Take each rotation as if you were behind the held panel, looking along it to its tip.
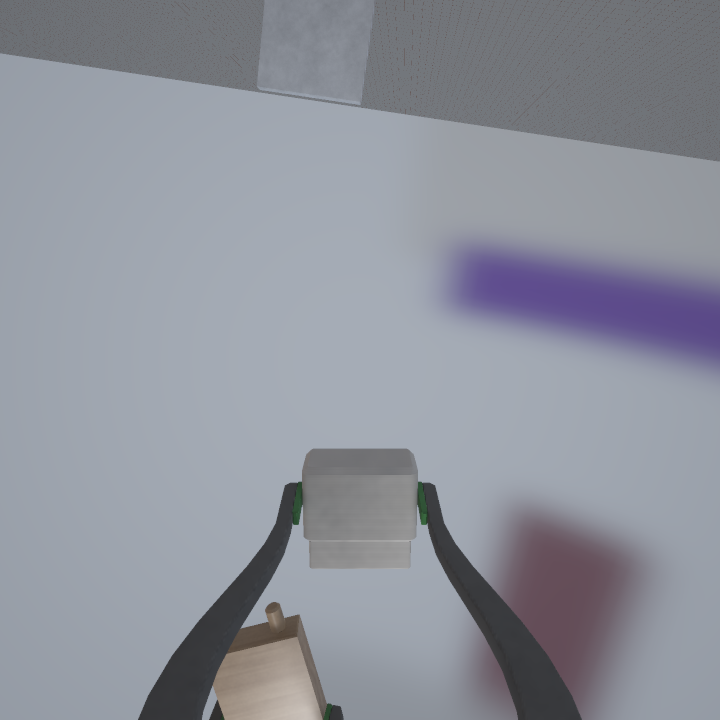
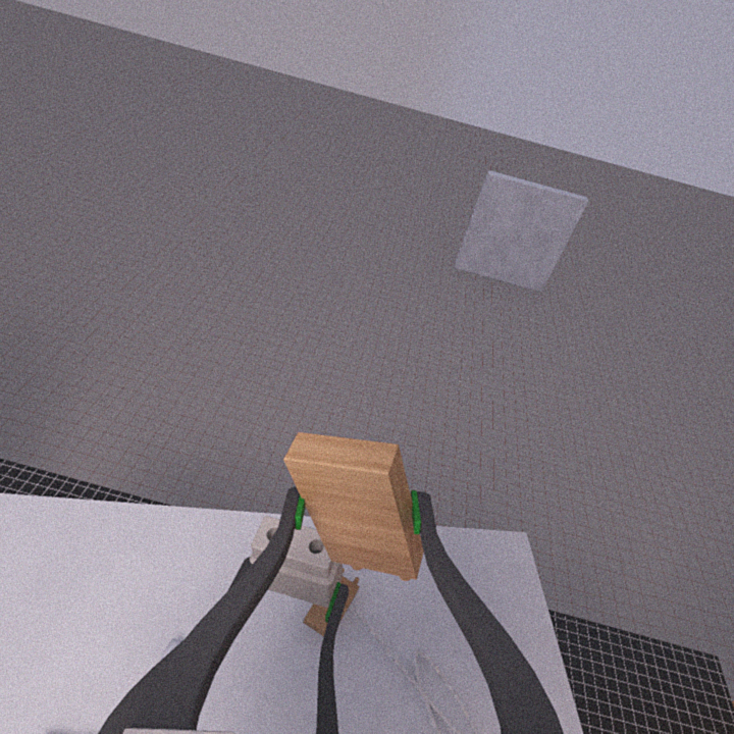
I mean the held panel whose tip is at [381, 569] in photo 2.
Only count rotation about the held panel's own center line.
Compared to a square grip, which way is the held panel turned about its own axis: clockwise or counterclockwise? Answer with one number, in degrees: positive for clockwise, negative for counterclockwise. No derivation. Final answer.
17
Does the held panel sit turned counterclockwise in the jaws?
No
